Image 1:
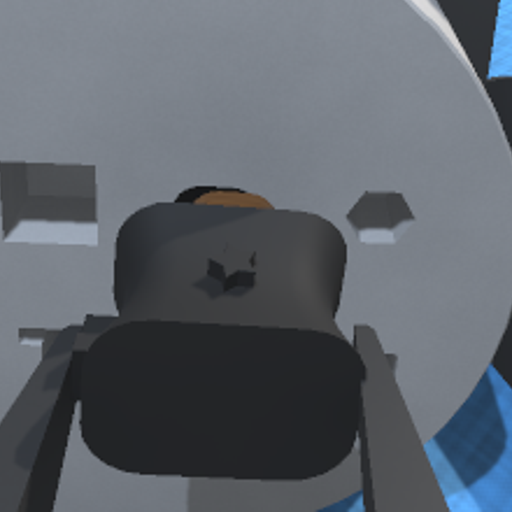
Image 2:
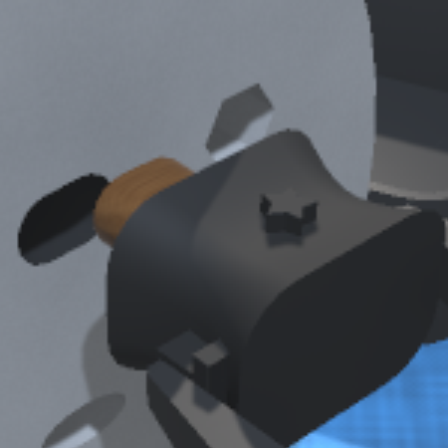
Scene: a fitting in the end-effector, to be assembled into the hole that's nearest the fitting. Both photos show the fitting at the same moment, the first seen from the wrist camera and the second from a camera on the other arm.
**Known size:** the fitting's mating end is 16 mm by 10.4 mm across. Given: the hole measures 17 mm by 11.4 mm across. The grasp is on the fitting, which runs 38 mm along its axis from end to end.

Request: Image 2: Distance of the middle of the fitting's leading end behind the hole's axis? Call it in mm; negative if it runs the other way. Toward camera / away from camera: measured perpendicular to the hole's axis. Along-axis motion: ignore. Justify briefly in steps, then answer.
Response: Image 2: tip at (136, 198), hole at (66, 219)
Image 1: tip at (233, 215), hole at (215, 211)
Let g be the gap along the axis, d the offset away from image 2's camera, and s the offset downward in image 2
s ≈ -7.8 mm
In image 2 it looks 5.9 mm out along the axis: 0.77 g + 0.64 d + 0.01 s = 5.9
In image 1 it looks 3.3 mm across the axis (right is positive): 0.69 d - 0.72 s = 3.3
Solving: g = 10.6 mm, d = -3.4 mm
Answer: -3.4
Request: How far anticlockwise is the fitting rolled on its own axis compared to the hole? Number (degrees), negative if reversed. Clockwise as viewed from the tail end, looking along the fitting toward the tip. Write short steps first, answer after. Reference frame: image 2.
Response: Across its tip, its midline runs from (93, 220) to (177, 178)
Matched to the hole, that would run from (94, 222) to (177, 175)
So it's rolled about 3° clockwise
Answer: -3
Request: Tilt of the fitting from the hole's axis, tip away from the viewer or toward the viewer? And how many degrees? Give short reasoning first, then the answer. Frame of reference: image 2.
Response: If it were straight, the fitting would be seen about 51° from end-on
It's seen about 53° from end-on
Its tail end leans 53 - 51 = 2° away from the viewer, so its tip points toward the viewer
Answer: Toward, 2 deg
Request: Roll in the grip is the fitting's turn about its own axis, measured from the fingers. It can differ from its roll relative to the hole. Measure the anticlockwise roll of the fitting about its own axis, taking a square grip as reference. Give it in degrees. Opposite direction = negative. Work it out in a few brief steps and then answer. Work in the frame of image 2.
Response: Across its tip, its midline runs from (93, 220) to (177, 178)
Square in the fingers, that would run from (94, 225) to (177, 172)
So it's rolled about 6° clockwise
Answer: -6
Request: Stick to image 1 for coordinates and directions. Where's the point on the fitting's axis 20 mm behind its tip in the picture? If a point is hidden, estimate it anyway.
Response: (228, 299)
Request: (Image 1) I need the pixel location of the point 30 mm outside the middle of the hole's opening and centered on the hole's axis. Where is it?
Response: (199, 332)
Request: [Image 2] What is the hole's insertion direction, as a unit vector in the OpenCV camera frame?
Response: [-0.71, -0.55, 0.45]
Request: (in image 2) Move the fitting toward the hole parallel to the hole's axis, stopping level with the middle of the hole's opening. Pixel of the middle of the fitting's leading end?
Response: (85, 163)
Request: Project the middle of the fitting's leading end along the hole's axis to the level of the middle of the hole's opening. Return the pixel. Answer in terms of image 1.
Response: (236, 179)
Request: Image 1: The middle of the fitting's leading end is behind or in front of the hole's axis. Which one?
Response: In front
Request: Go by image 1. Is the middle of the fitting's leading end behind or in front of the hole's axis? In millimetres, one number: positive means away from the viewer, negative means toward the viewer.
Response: -7.8
